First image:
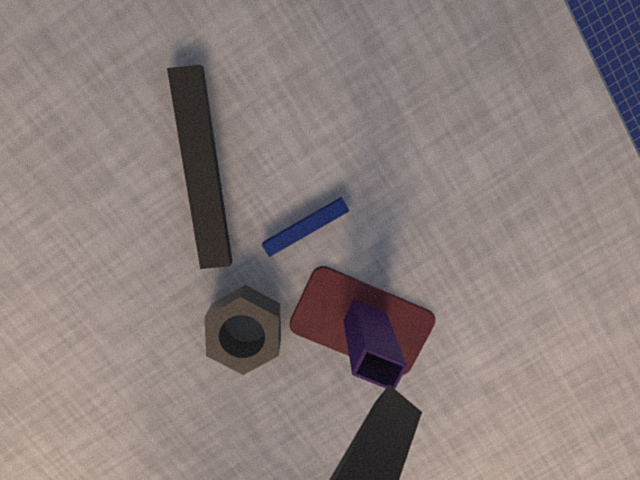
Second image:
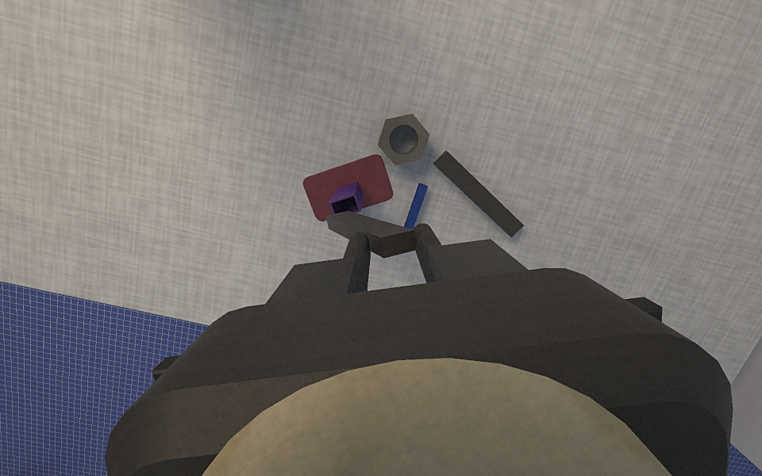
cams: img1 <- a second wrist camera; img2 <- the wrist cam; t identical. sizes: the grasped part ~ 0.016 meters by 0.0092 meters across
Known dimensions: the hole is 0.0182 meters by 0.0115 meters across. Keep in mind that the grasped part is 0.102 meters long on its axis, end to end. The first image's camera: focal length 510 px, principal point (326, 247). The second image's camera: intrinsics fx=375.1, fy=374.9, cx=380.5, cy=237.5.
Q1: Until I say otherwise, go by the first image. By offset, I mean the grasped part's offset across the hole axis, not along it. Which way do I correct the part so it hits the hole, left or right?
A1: left

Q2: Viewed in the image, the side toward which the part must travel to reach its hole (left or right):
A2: Left

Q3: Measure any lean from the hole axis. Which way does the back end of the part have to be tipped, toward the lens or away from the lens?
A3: Away from the lens

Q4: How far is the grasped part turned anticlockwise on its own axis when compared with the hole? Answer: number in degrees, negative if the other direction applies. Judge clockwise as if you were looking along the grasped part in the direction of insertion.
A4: -10

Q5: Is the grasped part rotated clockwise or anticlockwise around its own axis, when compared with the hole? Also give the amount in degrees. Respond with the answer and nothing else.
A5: clockwise, 10°

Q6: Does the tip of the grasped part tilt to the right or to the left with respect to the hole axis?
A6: right

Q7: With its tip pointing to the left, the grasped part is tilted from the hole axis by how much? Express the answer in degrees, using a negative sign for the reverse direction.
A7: -17

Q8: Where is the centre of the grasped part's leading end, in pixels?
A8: (398, 406)

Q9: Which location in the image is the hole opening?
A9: (379, 370)

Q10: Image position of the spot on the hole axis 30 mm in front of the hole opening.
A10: (389, 406)

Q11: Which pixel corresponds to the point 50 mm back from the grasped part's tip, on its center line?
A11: (368, 472)

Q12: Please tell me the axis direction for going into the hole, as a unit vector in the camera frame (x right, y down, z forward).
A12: [-0.03, -0.24, 0.97]

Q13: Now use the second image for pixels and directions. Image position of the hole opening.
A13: (344, 206)

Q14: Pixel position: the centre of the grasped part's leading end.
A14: (338, 219)

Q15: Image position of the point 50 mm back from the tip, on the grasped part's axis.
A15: (361, 228)

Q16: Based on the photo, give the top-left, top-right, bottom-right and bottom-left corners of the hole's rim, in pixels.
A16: (331, 203), (353, 196), (358, 210), (336, 217)

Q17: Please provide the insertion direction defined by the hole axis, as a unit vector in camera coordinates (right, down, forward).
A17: [-0.02, -0.29, 0.96]

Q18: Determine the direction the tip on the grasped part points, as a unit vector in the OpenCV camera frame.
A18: [-0.36, -0.15, 0.92]

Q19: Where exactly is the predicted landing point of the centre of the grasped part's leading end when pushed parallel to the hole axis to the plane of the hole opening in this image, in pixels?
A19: (341, 210)

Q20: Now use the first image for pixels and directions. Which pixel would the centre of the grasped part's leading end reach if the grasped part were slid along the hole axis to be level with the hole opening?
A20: (387, 369)

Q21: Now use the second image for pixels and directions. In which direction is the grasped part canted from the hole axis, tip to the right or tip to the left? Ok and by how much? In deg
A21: left, 20°

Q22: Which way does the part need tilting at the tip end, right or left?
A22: Right

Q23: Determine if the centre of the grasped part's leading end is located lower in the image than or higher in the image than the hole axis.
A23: lower

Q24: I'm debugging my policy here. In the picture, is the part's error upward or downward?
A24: Downward
